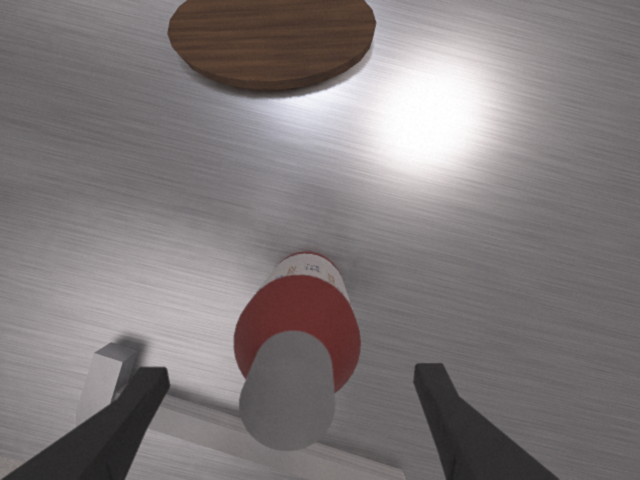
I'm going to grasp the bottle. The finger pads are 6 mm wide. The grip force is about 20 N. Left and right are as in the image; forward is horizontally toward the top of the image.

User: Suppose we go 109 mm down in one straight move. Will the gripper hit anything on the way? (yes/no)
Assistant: yes
